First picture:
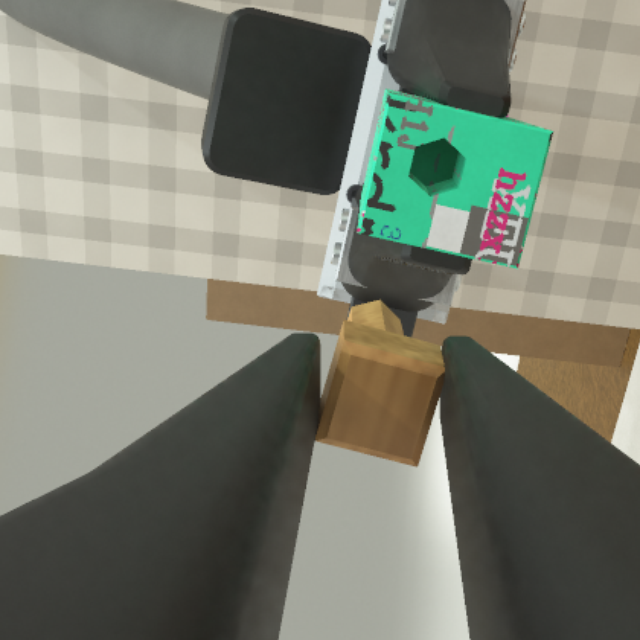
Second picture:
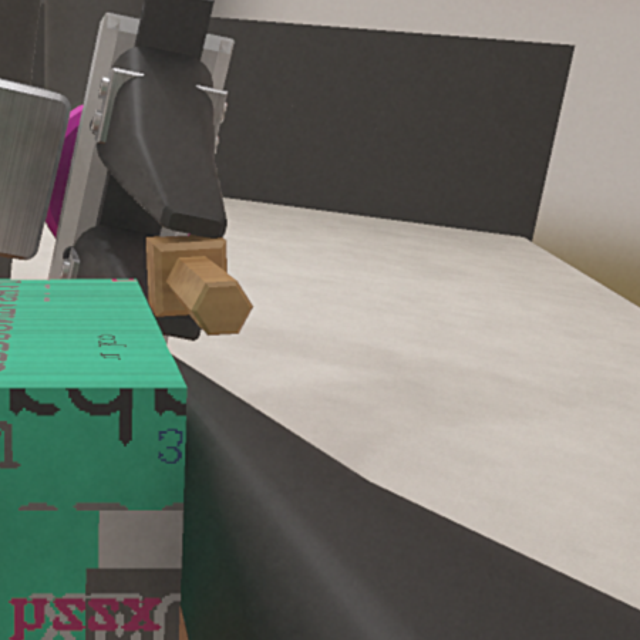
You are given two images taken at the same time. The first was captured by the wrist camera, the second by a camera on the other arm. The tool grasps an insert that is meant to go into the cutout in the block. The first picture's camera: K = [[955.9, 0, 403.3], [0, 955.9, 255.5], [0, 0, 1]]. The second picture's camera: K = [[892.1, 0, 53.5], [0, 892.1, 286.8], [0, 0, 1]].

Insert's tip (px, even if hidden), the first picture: (371, 326)
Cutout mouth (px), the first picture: (437, 167)
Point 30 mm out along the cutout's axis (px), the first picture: (455, 194)
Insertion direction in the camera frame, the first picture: [-0.03, -0.19, 0.98]
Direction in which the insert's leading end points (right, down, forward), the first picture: [-0.06, -0.18, 0.98]
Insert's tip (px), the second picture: (223, 309)
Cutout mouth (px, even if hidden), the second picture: (41, 348)
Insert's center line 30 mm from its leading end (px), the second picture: (184, 272)
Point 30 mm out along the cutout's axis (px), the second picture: (44, 296)
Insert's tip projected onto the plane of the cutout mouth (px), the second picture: (229, 316)
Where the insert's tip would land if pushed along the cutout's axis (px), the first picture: (371, 318)
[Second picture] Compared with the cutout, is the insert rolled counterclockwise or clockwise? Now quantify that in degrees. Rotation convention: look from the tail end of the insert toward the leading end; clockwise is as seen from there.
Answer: Clockwise, 3 degrees
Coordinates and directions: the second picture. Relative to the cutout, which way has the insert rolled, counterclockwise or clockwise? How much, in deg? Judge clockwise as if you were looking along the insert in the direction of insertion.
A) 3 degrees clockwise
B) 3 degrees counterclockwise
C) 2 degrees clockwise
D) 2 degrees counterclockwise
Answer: A
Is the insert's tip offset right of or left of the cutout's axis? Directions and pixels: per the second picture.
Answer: Right
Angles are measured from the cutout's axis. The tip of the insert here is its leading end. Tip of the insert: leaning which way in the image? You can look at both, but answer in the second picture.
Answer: Right
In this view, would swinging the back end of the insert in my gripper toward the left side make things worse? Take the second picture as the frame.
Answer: Yes
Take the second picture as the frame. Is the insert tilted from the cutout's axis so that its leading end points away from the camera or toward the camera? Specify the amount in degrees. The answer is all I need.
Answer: Toward, 1 degree
